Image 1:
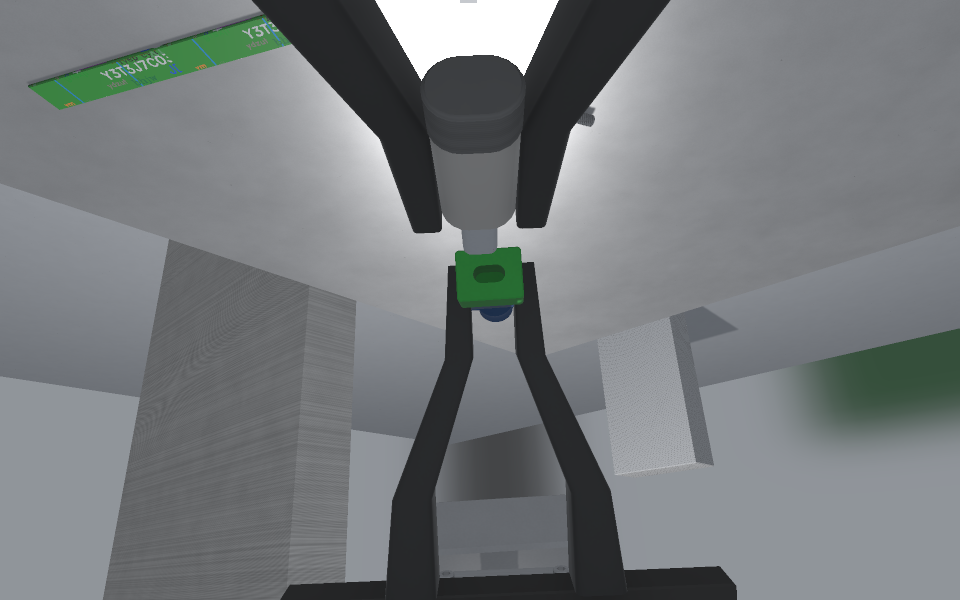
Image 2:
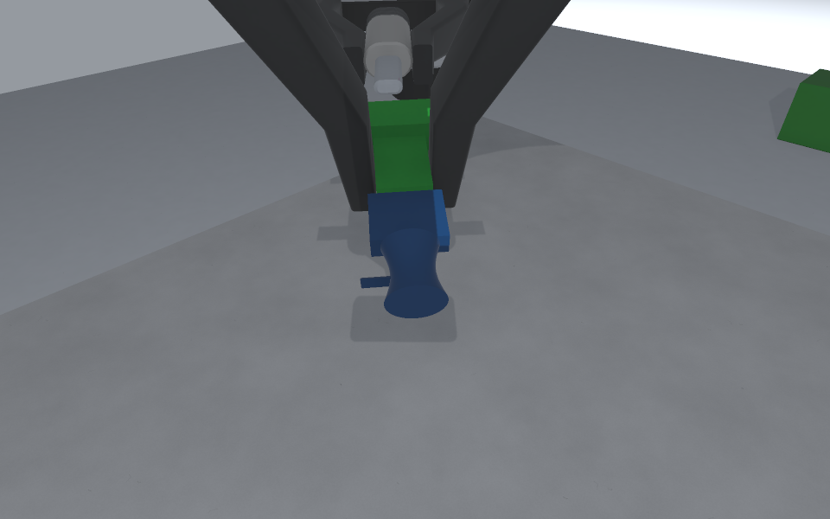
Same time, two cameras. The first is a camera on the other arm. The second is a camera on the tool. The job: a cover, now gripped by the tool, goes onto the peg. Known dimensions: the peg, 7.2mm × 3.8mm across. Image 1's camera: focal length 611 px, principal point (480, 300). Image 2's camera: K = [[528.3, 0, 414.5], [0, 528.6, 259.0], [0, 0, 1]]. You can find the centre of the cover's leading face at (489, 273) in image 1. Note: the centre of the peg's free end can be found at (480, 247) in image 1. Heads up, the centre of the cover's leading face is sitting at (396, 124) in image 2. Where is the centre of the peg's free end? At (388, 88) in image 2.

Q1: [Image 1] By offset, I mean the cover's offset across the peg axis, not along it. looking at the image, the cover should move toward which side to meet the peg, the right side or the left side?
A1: the left side
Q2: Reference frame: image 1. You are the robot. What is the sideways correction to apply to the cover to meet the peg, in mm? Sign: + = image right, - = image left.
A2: -1.8 mm
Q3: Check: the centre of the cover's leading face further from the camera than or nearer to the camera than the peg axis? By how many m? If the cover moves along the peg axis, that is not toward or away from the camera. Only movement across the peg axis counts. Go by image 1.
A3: further, 0.0011 m
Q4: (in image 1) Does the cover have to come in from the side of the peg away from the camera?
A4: Yes
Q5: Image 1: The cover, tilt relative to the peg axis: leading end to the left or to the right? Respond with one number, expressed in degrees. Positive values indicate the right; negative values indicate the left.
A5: -2
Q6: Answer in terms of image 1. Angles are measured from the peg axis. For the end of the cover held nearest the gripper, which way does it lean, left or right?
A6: right
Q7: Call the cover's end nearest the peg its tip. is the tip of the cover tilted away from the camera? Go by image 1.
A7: no
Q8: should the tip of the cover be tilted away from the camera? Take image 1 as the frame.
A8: yes
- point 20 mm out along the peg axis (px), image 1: (481, 282)
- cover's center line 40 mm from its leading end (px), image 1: (494, 302)
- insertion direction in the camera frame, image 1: [-0.02, -0.34, -0.94]
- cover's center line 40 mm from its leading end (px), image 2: (411, 259)
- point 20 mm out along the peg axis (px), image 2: (388, 125)
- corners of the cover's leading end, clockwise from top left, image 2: (358, 101), (432, 97), (431, 144), (363, 148)
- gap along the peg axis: 0.0174 m
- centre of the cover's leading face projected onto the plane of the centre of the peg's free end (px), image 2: (395, 92)
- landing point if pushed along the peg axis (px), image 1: (488, 242)
